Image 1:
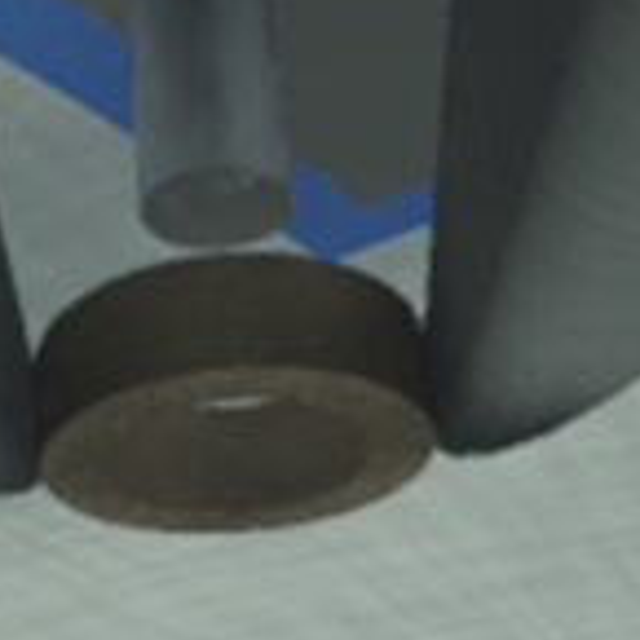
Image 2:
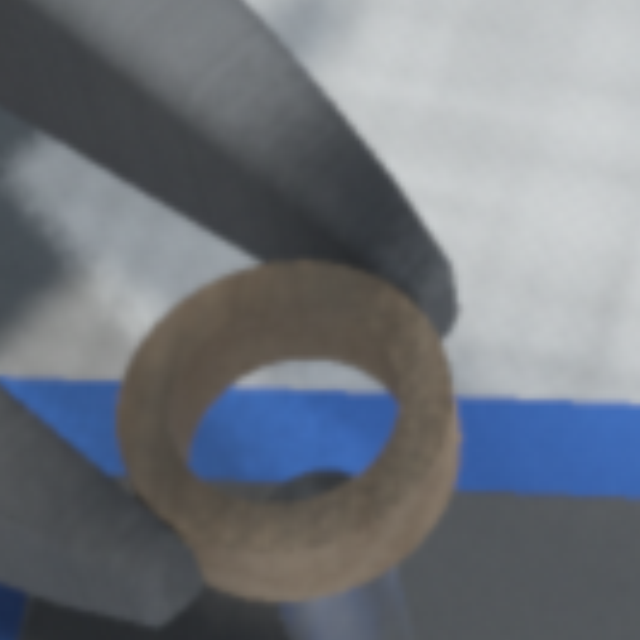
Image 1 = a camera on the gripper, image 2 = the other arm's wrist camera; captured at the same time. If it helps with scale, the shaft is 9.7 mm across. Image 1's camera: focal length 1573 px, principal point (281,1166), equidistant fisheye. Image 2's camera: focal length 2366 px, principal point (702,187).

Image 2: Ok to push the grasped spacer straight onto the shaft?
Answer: Yes. It's lined up and straight, so slide it straight on.
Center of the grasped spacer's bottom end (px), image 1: (229,349)
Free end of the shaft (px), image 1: (217,209)
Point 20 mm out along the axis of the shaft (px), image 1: (240,484)
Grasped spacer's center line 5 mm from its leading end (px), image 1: (235,420)
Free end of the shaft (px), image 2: (321,525)
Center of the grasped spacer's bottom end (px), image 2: (299,454)
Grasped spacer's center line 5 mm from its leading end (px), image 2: (290,420)
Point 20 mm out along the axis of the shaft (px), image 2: (284,392)
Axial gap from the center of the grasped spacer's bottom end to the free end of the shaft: 10.8 mm
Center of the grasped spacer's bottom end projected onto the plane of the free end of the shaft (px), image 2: (318,523)
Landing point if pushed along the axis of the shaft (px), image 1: (217,206)
